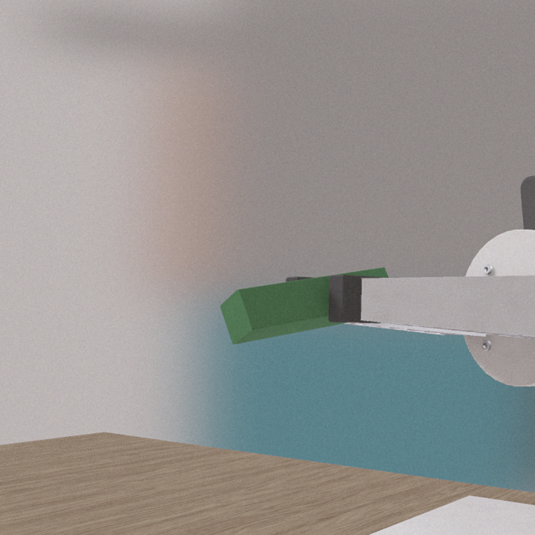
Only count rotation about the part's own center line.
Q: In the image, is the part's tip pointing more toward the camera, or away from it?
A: Toward
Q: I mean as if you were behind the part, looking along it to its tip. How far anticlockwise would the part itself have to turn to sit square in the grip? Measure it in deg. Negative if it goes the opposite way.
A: 23
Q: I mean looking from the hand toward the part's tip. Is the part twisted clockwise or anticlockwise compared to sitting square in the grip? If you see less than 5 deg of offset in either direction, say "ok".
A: Clockwise
